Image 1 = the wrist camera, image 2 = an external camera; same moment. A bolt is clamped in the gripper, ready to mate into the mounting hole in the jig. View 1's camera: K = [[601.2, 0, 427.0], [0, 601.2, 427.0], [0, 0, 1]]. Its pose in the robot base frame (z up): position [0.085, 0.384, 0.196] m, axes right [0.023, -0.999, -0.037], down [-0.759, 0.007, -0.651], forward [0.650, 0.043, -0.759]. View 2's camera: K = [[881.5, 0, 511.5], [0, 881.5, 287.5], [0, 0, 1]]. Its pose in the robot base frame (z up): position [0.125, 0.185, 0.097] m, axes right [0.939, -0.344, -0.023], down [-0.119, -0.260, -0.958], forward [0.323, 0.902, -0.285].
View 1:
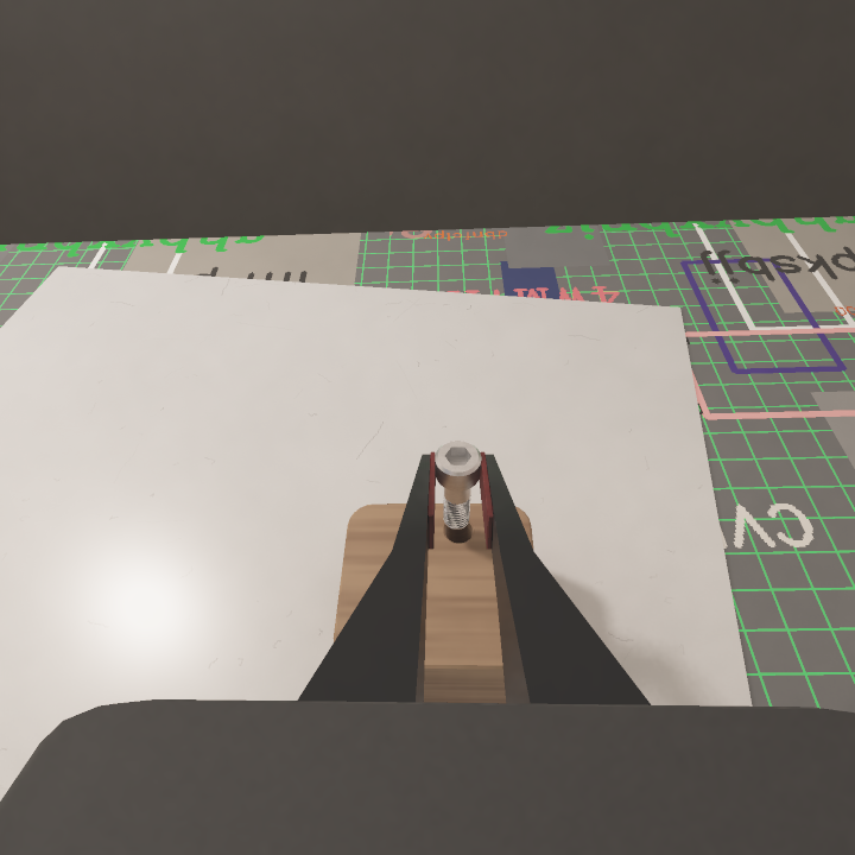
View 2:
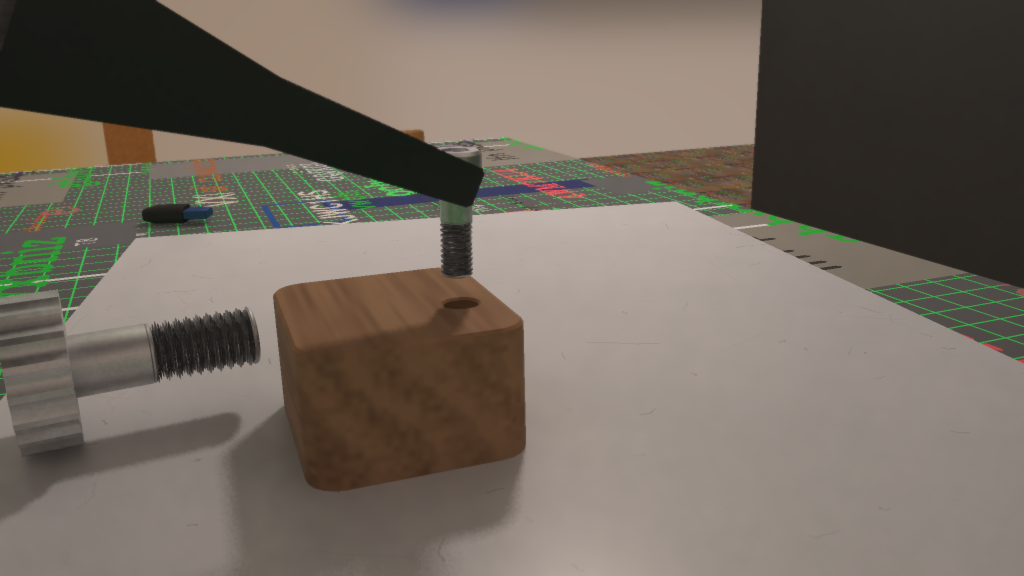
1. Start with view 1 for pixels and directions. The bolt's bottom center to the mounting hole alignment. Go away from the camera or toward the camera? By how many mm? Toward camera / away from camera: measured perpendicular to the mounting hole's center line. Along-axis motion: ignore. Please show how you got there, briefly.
View 1: bottom at (456, 519), mounting hole at (459, 530)
View 2: bottom at (457, 274), mounting hole at (460, 302)
Let g be the gap along the axis, d the offset away from view 1's camera, and s the offset to the right in view 1
s ≈ -0.8 mm
In view 1 it looks 3.3 mm out along the axis: 0.51 g + 0.86 d = 3.3
In view 2 it looks 7.0 mm out along the axis: 0.95 g + 0.08 d - 0.29 s = 7.0
Solving: g = 7.2 mm, d = -0.4 mm
Answer: away, 0.4 mm
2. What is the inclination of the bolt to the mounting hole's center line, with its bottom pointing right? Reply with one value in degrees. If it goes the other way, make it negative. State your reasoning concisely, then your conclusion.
Bottom at (456, 519)
30 mm back along its center line: (458, 456)
If it were straight, that would be at (456, 458)
The difference has a component of 1.7 px right
At about 3.77 px/mm, that's 1.7 / 3.77 = 0.5 mm
Its top leans asin(0.5 / 30) = 1° that way, so its bottom points left
Answer: -1
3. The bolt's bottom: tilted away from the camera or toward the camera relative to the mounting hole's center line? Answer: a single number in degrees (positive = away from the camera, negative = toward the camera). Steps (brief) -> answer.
If it were straight, the bolt would be seen about 32° from end-on
It's seen about 33° from end-on
Its top leans 33 - 32 = 1° away from the camera, so its bottom points toward the camera
Answer: -1
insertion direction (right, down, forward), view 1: [0.04, 0.65, 0.76]
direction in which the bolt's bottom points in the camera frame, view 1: [0.02, 0.67, 0.74]
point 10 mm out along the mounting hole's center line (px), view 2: (459, 263)
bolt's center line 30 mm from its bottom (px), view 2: (455, 150)
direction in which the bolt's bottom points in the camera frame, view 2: [0.00, 0.96, 0.29]
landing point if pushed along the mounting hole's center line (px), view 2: (458, 302)
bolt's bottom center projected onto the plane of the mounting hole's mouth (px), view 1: (456, 531)
